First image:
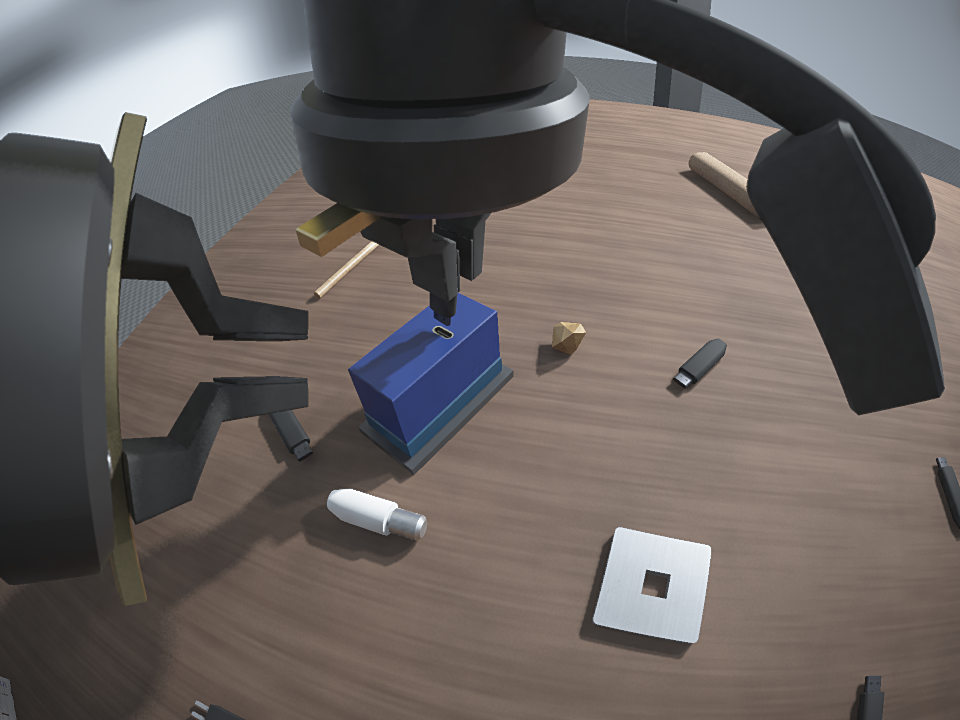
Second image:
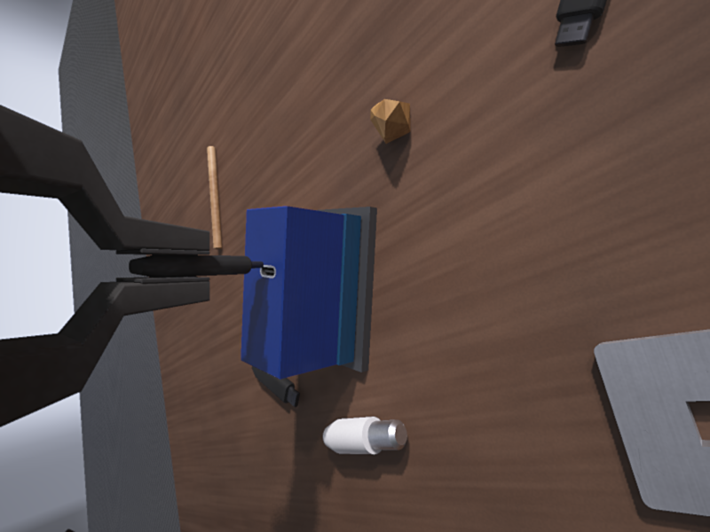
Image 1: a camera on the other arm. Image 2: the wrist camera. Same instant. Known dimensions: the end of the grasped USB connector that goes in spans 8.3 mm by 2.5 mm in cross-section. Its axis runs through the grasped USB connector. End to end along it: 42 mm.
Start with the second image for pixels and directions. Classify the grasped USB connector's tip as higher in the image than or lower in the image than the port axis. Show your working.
Tip at (256, 264), port at (267, 271)
Gap along the axis ≈ 3.8 mm
Pushed straight in, it lands at (265, 264)
Its miss has a component of 6.5 px up in the image
Scale that way ≈ 2.71 px/mm
Offset = 6.5 / 2.71 = 2.4 mm
Answer: higher

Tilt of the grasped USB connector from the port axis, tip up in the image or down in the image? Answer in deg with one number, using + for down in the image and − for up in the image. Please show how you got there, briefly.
Tip at (256, 264)
30 mm back along its center line: (178, 265)
If it were straight, that would be at (168, 263)
The difference has a component of 2.1 px down in the image
At about 3.36 px/mm, that's 2.1 / 3.36 = 0.6 mm
Its back end leans asin(0.6 / 30) = 1° that way, so its tip points up in the image
Answer: -1

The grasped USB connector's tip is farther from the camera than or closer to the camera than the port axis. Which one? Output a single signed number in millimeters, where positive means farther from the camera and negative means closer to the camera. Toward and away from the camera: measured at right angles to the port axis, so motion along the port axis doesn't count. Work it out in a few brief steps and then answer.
The second image: tip at (256, 264), port at (267, 271)
The first image: tip at (442, 320), port at (442, 332)
Let g be the gap along the axis, d the offset away from the second image's camera, and s the offset downward in the second image
s ≈ -2.4 mm
In the second image it looks 4.2 mm out along the axis: 0.84 g + 0.54 d + 0.01 s = 4.2
In the first image it looks 0.5 mm across the axis (right is positive): -0.69 d - 0.72 s = 0.5
Solving: g = 3.9 mm, d = 1.8 mm
Answer: +1.8

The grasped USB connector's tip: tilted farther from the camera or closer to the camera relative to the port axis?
farther
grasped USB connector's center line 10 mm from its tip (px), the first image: (442, 304)
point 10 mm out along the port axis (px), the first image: (439, 314)
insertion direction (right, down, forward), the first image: [0.06, 0.69, 0.72]
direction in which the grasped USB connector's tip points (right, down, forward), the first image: [-0.10, 0.58, 0.81]
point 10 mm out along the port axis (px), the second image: (243, 271)
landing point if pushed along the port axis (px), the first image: (443, 327)

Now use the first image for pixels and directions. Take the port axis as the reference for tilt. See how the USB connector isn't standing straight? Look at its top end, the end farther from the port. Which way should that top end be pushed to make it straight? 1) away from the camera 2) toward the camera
1
